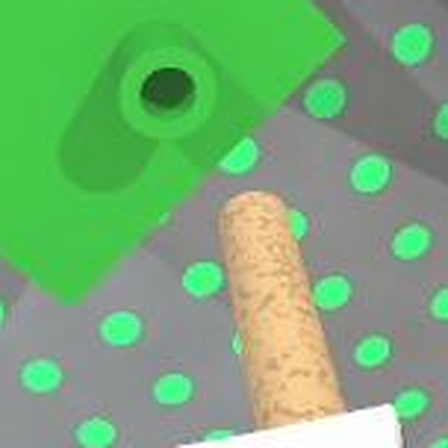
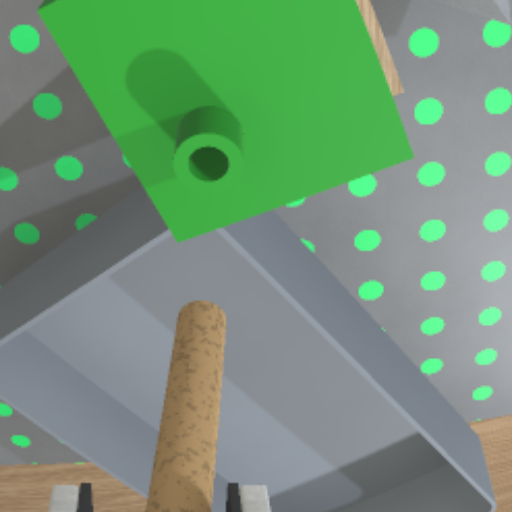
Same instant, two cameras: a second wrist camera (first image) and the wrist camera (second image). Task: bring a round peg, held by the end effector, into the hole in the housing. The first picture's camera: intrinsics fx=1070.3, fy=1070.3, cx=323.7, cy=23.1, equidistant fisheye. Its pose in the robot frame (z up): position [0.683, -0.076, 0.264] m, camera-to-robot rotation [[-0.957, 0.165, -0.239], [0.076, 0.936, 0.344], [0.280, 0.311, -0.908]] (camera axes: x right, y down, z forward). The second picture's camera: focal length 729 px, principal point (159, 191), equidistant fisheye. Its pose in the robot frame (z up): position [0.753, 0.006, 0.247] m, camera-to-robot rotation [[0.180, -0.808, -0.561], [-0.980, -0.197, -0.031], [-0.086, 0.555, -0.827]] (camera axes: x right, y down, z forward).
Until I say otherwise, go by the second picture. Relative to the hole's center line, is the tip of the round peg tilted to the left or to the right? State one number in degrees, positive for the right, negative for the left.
1.9

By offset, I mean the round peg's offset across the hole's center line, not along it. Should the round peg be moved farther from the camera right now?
No

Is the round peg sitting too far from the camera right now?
Yes

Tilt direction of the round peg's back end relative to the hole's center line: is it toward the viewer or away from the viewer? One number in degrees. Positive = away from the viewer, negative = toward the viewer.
-6.6
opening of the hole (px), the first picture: (168, 94)
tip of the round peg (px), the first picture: (253, 221)
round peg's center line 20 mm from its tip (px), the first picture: (277, 322)
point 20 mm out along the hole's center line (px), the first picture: (188, 146)
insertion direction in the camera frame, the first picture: [-0.28, -0.31, 0.91]
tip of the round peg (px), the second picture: (201, 320)
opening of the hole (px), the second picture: (208, 164)
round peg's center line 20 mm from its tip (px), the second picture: (192, 396)
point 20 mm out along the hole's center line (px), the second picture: (205, 216)
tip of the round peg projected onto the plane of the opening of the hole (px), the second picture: (209, 178)
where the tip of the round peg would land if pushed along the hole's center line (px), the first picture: (189, 83)
